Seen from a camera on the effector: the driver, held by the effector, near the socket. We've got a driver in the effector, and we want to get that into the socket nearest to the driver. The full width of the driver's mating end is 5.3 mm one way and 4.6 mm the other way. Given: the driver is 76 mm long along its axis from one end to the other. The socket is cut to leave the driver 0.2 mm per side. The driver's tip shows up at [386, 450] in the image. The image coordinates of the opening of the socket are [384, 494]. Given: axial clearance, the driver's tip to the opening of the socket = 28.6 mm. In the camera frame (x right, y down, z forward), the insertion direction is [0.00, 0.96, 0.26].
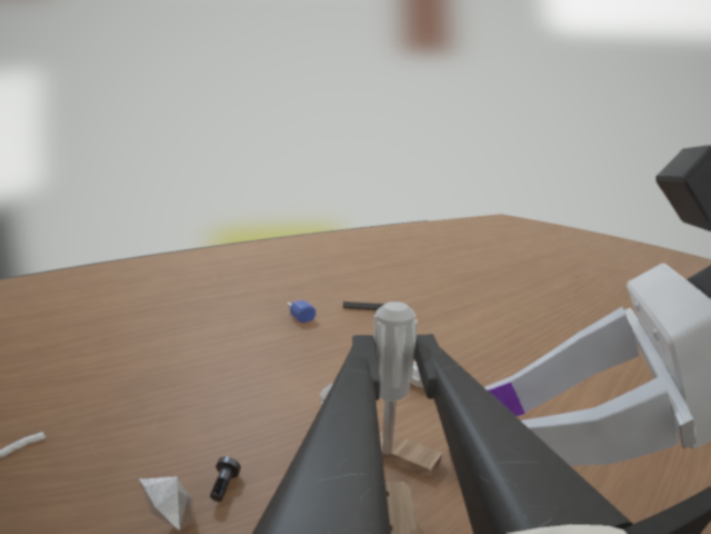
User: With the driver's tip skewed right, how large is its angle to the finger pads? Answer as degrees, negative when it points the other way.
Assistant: 0
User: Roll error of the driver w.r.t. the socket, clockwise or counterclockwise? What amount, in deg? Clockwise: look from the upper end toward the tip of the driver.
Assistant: Hard to tell from this view: probably between 8 deg clockwise and 27 deg counterclockwise. A closer look or another angle would help.
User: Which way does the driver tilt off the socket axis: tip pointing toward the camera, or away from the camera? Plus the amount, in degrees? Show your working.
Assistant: If it were straight, the driver would be seen about 46° from end-on
It's seen about 46° from end-on
Its upper end leans 46 - 46 = 0°
Final answer: 0 deg
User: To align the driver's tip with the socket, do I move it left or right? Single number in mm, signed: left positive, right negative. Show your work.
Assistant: Tip at [386, 450], socket at [384, 494]
Gap along the axis ≈ 28.6 mm
Pushed straight in, it lands at [383, 488]
Its miss has a component of 1.3 px left
Scale that way ≈ 1.92 px/mm
Offset = 1.3 / 1.92 = 0.7 mm
Final answer: -0.7
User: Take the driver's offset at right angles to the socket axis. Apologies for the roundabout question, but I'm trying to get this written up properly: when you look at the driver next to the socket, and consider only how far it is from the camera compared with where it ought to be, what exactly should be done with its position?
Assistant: Move it closer to the camera
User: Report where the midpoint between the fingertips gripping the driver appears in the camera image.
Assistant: [393, 343]
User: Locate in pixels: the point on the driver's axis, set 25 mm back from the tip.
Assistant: [389, 411]
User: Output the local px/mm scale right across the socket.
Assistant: 1.9
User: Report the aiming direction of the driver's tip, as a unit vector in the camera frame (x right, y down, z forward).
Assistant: [0.00, 0.96, 0.27]
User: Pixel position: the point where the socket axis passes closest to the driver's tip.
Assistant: [387, 457]
